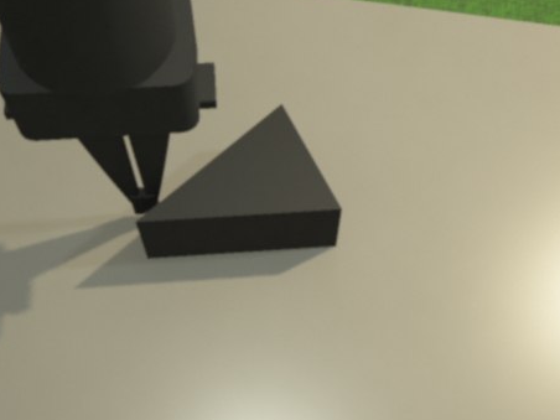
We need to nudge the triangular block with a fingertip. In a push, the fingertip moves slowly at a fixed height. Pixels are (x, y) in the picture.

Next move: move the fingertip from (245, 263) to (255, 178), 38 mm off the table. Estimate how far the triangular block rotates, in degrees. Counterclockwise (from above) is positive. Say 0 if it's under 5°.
0
